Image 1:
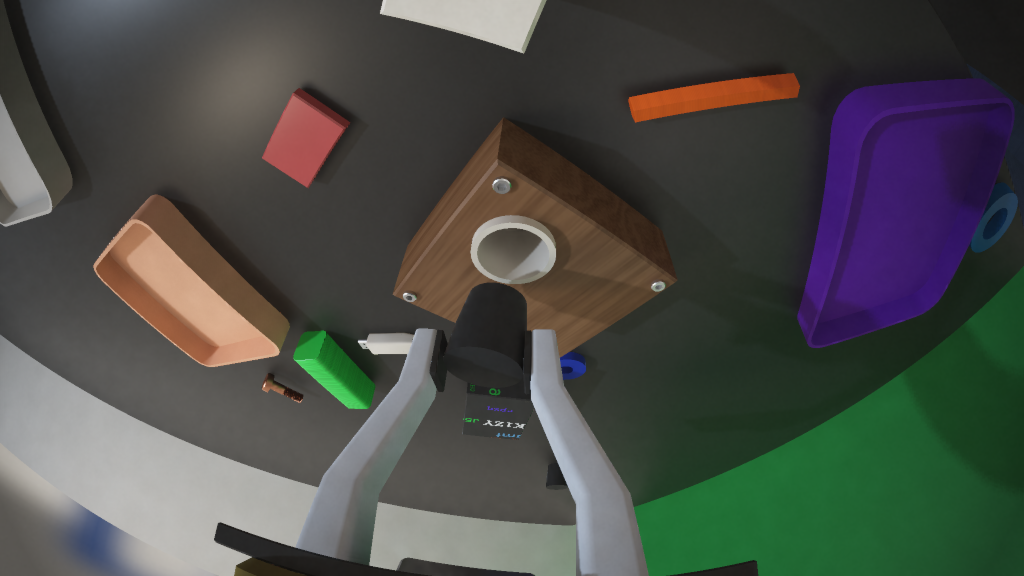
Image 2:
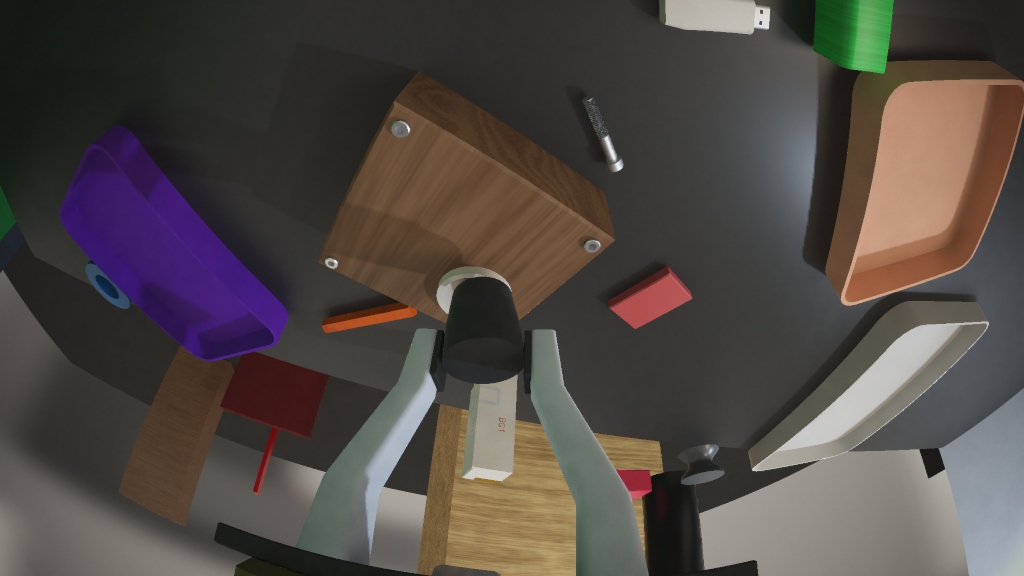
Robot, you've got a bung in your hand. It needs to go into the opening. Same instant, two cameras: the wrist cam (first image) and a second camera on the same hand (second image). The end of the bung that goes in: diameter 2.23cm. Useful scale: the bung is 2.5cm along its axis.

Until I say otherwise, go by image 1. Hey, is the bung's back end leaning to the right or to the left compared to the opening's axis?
left
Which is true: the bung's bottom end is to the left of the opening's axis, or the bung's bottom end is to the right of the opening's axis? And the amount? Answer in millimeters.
left, 4 mm
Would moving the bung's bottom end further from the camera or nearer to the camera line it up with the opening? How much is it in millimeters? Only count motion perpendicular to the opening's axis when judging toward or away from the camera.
nearer, 12 mm
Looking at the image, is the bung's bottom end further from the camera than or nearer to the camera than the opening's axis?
further
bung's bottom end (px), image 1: (497, 302)
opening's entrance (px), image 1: (513, 255)
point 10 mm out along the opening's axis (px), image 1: (511, 279)
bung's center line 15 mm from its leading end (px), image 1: (488, 340)
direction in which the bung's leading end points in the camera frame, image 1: [0.15, -0.75, 0.64]
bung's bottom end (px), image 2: (482, 297)
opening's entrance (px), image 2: (473, 300)
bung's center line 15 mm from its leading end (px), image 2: (483, 335)
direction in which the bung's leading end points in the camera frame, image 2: [-0.07, -0.72, 0.69]
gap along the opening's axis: 9 mm
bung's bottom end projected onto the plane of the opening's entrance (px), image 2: (484, 277)
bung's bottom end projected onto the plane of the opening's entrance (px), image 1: (499, 280)
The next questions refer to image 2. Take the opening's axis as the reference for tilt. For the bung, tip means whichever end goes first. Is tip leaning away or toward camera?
away
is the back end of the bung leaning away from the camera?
no
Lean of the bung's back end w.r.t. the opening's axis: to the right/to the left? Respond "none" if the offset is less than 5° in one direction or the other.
right
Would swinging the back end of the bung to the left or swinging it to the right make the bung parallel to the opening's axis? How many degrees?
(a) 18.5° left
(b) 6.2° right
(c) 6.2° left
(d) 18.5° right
c
